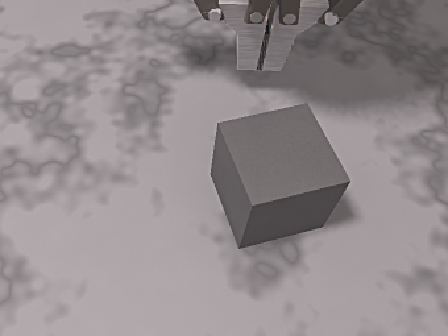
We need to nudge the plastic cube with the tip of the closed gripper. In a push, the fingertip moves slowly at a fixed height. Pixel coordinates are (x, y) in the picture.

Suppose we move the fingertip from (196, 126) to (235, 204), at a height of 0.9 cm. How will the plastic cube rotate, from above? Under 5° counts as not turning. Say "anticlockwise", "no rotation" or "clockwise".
anticlockwise

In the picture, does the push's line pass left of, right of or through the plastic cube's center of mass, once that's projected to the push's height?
Left of it

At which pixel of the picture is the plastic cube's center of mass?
(272, 177)

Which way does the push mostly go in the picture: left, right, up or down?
down
